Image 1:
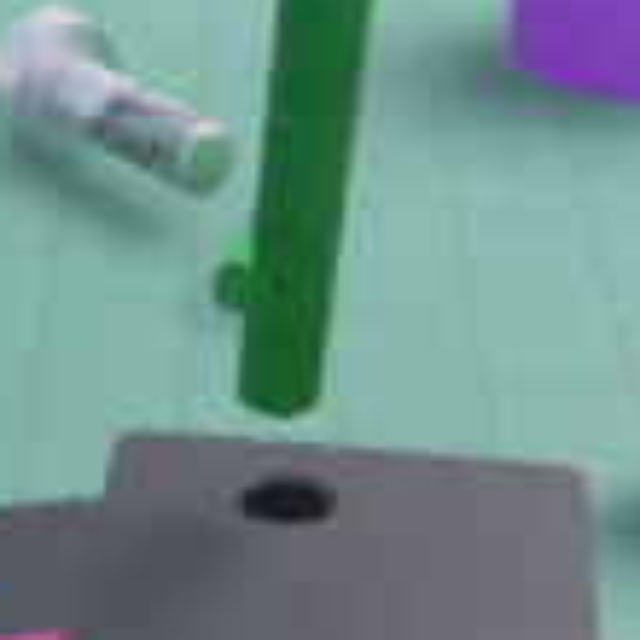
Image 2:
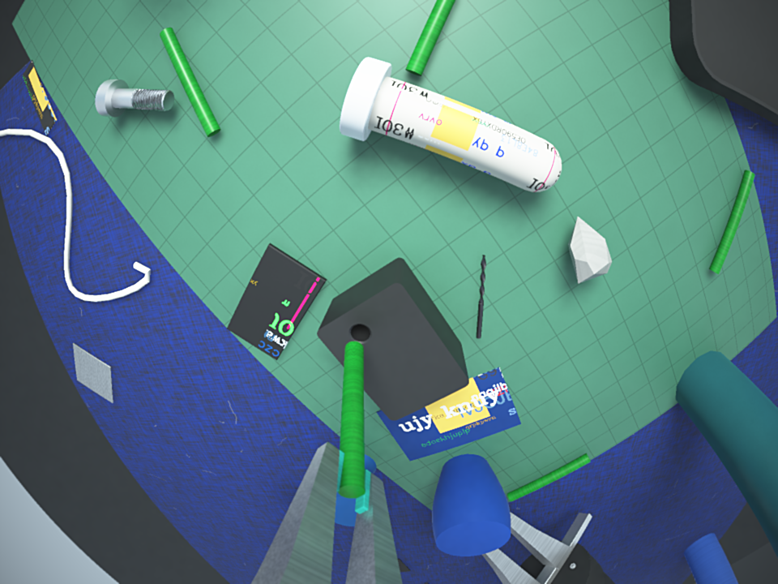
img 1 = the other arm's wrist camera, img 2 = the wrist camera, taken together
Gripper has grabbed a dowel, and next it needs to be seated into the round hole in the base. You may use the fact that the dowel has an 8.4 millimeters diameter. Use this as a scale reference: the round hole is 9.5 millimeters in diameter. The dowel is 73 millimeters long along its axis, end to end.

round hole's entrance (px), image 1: (285, 497)
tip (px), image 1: (278, 392)
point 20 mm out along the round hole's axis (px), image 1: (302, 314)
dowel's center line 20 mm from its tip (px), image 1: (299, 214)
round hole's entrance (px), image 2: (360, 334)
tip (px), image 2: (354, 348)
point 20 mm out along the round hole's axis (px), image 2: (354, 356)
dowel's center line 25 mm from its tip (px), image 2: (353, 387)
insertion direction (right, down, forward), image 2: [0.05, -0.39, 0.92]
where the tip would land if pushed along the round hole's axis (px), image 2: (357, 335)
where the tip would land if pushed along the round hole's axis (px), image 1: (268, 497)
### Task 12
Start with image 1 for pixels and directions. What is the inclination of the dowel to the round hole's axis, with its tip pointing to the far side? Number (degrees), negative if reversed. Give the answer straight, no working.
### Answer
9.1
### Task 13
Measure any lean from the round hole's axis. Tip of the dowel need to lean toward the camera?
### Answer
Yes
